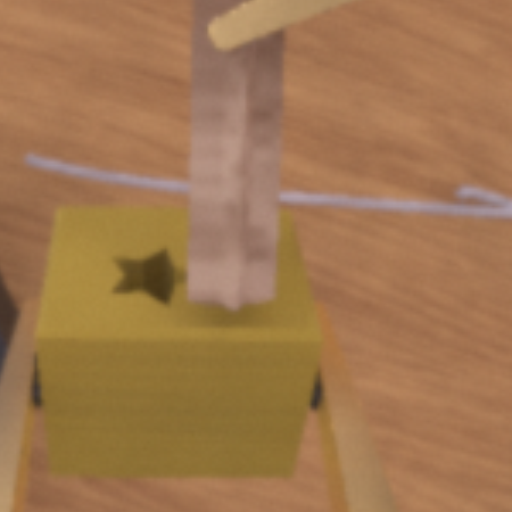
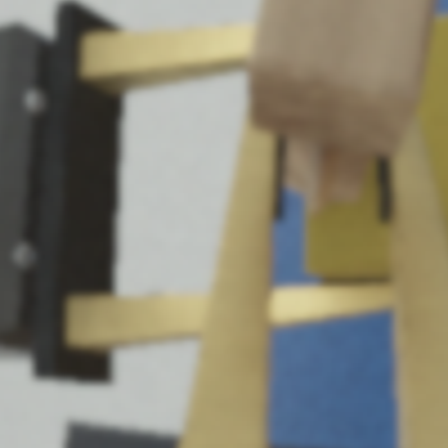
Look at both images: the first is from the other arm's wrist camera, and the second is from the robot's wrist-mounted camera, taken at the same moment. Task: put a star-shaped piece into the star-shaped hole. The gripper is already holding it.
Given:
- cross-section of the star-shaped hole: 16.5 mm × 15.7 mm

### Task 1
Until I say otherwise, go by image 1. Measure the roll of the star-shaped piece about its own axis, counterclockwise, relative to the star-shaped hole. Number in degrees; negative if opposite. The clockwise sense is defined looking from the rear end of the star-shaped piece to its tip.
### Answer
-11.6

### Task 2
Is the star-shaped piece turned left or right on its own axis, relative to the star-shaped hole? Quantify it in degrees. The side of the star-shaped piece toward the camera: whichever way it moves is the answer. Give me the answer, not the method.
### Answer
left, 11.6°

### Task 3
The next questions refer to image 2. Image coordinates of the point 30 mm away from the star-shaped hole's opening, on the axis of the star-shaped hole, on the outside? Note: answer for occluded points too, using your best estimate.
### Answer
x=323, y=63

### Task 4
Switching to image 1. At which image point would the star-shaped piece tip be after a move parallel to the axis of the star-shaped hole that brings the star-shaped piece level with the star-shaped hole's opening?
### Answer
x=226, y=314

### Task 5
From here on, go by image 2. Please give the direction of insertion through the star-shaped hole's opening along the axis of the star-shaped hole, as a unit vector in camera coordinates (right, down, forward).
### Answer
[0.39, 0.31, 0.87]

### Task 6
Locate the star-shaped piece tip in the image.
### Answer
x=321, y=182

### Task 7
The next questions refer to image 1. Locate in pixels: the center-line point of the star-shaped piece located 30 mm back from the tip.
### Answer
x=234, y=111

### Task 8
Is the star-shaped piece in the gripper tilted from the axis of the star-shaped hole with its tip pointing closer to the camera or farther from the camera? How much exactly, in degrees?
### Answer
closer, 21.7°

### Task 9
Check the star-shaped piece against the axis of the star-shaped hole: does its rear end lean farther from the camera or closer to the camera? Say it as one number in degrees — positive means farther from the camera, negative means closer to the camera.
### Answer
21.7

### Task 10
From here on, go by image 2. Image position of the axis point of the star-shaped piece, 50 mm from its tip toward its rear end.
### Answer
x=335, y=93

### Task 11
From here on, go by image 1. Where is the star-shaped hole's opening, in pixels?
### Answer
x=151, y=275

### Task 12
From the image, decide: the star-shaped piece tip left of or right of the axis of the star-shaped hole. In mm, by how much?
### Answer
right, 12.8 mm

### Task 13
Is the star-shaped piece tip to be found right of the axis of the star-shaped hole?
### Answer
yes

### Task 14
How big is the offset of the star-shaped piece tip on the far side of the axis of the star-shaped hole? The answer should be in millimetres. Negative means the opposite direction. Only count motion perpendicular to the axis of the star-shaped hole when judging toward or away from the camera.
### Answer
-9.1

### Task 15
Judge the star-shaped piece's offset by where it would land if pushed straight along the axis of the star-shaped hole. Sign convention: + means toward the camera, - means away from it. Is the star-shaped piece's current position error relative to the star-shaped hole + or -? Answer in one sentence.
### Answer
The error is +.

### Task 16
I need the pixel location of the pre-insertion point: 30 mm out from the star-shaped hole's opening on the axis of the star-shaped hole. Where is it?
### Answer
x=154, y=117

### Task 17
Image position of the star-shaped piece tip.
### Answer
x=227, y=300

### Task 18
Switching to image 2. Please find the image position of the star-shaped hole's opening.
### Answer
x=378, y=116

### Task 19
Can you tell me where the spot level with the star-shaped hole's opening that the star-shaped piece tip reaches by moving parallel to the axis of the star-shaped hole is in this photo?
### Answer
x=326, y=185

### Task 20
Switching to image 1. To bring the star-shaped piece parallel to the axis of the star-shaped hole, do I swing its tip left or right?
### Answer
left

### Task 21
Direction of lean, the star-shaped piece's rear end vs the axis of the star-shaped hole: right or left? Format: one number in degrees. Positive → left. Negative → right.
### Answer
1.8

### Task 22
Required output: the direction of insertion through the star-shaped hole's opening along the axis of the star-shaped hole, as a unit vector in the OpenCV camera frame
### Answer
[0.00, 0.78, 0.63]
